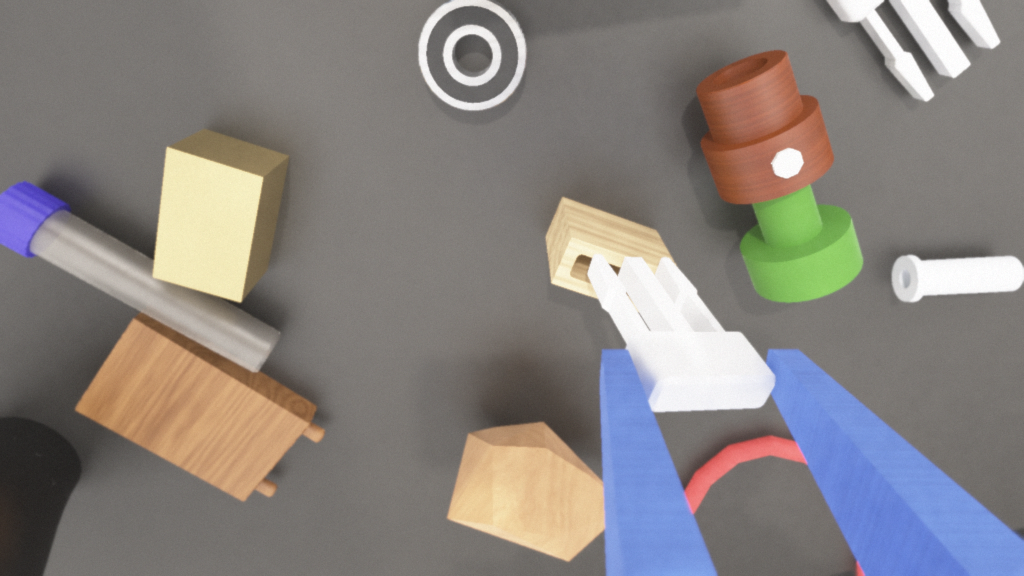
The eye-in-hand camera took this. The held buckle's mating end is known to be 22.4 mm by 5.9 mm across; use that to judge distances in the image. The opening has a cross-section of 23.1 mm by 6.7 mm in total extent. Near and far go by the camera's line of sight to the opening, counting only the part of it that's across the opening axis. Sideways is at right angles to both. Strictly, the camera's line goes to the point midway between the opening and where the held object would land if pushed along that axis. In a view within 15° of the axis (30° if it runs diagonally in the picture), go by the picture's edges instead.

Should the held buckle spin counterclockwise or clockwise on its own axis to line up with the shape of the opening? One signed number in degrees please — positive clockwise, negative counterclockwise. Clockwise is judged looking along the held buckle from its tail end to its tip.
+9

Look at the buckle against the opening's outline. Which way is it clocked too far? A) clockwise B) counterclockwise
B

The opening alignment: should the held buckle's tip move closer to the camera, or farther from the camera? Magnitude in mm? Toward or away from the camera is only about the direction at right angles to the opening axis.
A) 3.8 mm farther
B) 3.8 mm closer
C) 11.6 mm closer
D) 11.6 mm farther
A

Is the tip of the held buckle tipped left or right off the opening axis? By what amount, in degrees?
left, 8 degrees

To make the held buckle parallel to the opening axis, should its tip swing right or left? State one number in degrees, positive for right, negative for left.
+8

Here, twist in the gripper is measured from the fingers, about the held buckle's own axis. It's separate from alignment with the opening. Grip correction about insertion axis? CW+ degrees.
-12°

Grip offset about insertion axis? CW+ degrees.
+12°

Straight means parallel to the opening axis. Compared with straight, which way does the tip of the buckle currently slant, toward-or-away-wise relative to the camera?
Toward the camera

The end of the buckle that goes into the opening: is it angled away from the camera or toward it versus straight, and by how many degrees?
Toward the camera, 16°
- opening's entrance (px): (616, 279)
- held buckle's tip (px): (628, 266)
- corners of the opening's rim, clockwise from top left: (578, 252), (664, 282), (653, 304), (568, 276)
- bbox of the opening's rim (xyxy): [568, 252, 664, 304]
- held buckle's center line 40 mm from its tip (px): (707, 384)
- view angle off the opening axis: 27 degrees
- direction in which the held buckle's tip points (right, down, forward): [-0.24, -0.59, 0.77]
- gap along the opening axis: 3.2 mm
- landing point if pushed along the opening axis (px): (626, 261)
